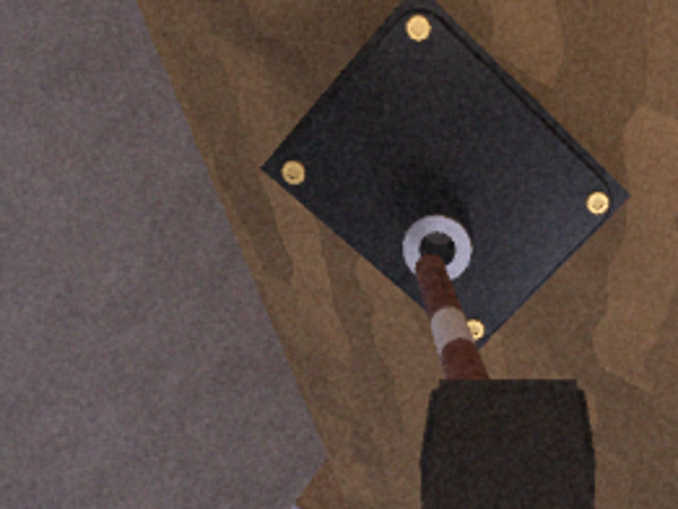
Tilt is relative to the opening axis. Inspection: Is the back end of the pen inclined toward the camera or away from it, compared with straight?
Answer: The back end is inclined 3° toward the camera.

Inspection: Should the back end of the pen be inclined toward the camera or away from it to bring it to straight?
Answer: The back end should be inclined 3° away from the camera.

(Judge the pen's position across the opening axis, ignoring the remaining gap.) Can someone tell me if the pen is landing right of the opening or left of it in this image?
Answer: It's landing left of it.

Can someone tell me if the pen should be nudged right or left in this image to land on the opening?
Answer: It should be nudged right.

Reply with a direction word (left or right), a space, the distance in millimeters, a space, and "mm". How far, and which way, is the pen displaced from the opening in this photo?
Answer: left 3.0 mm

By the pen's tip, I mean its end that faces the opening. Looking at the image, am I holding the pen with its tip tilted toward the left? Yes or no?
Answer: Yes
